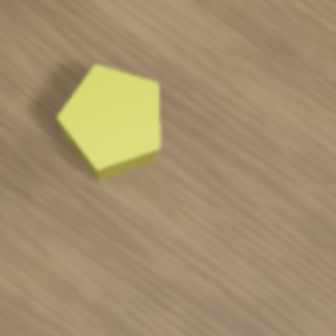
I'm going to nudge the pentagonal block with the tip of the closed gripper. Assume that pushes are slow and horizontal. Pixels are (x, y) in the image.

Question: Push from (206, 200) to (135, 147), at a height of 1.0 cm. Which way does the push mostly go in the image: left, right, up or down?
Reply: left

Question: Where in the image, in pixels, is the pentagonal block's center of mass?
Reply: (113, 126)

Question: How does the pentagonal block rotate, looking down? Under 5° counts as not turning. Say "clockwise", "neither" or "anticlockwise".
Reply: neither
